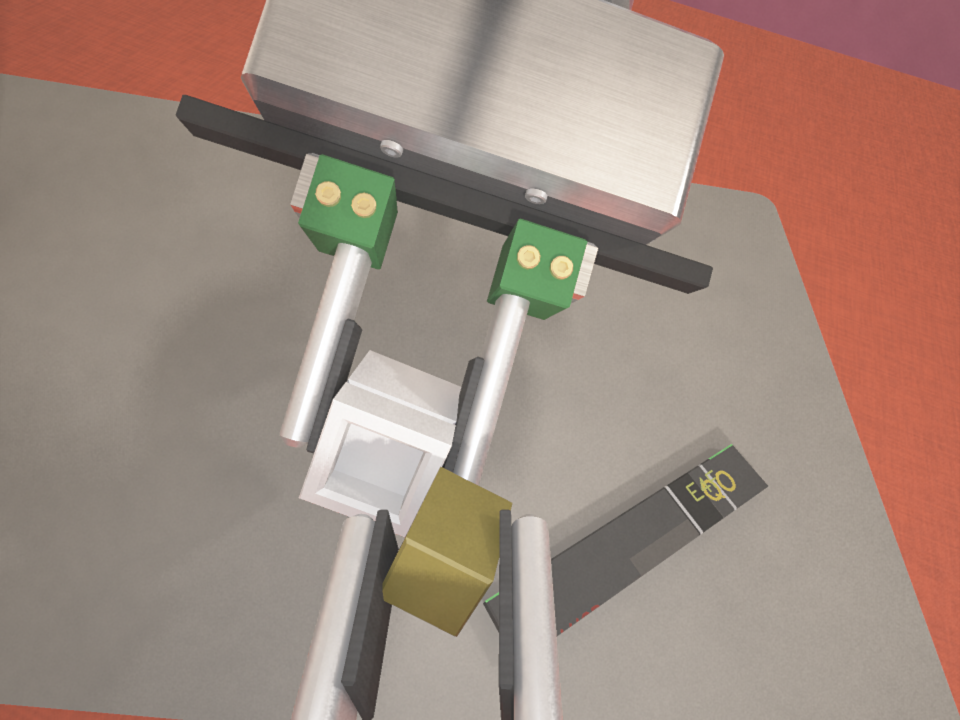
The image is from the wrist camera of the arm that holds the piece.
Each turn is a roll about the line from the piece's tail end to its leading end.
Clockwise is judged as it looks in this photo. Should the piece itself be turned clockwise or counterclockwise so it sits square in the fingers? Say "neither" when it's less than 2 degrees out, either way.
Counterclockwise
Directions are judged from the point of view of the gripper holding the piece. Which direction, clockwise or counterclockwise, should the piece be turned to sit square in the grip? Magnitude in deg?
Counterclockwise, 26 degrees
